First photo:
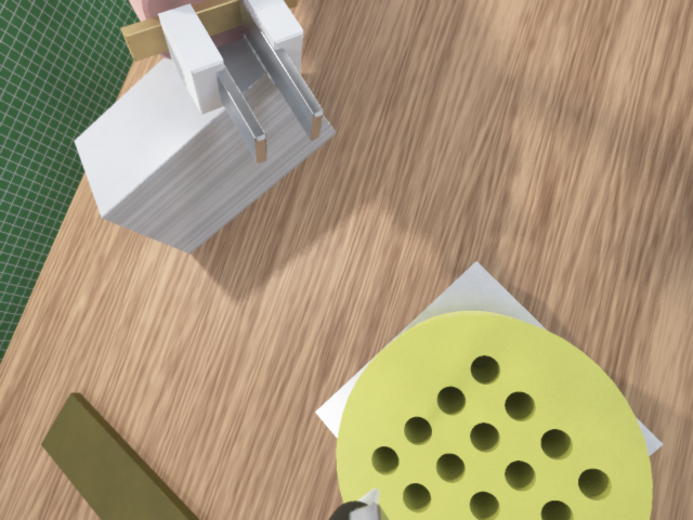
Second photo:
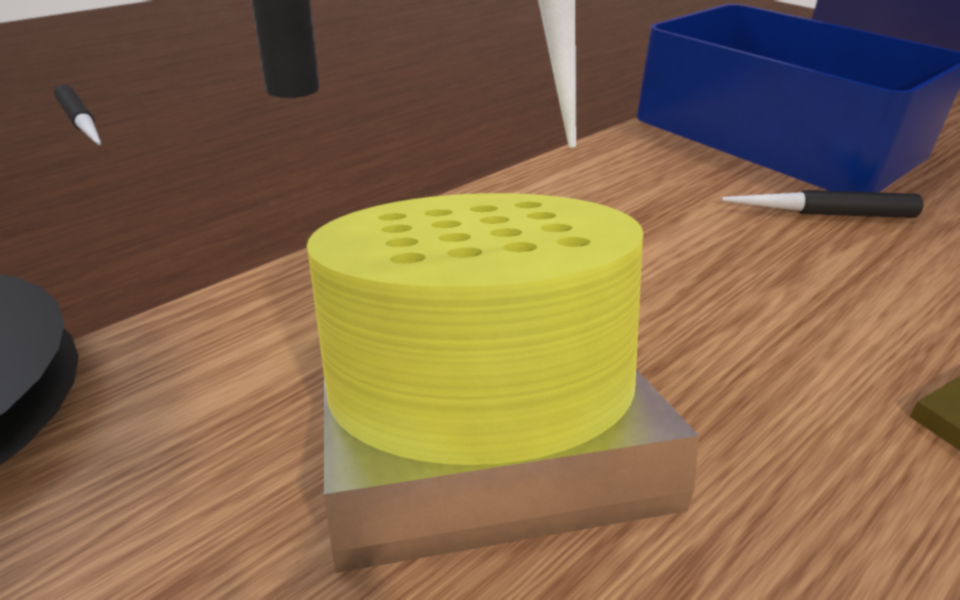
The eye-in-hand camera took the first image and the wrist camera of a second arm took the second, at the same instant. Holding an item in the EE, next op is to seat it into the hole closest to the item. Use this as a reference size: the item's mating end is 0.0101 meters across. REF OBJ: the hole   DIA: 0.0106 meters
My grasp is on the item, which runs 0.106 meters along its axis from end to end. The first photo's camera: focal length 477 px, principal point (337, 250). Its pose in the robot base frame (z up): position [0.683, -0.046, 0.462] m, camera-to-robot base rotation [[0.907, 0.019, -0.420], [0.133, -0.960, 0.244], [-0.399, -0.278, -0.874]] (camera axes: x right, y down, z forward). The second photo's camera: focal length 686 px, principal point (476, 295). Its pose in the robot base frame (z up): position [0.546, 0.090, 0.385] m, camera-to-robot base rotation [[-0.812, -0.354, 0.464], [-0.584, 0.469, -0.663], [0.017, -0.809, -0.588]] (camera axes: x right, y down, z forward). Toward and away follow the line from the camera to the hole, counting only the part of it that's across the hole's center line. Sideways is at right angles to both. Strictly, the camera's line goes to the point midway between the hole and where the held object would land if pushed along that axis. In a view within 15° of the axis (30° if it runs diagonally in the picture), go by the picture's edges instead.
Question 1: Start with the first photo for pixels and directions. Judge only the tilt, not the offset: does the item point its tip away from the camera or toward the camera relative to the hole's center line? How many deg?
Away, 10°
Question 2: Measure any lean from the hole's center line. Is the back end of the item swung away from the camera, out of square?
No
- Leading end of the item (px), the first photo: (375, 491)
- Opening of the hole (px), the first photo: (385, 460)
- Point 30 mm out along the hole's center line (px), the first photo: (372, 492)
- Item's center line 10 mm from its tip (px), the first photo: (372, 498)
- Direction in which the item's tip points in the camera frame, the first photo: [0.18, 0.26, 0.95]
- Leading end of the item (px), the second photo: (572, 146)
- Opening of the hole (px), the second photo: (573, 241)
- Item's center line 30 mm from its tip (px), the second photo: (561, 39)
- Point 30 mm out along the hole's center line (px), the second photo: (574, 143)
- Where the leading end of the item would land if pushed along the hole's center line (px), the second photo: (571, 241)
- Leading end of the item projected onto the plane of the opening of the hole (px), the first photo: (387, 461)
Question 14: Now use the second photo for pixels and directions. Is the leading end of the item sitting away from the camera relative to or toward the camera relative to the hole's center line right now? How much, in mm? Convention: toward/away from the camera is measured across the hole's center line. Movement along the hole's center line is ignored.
Away, 0.4 mm
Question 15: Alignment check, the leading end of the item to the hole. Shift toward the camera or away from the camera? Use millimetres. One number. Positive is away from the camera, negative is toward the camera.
-0.4
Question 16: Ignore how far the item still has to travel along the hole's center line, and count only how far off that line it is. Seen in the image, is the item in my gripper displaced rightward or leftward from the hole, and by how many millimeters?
Leftward, 0.7 mm
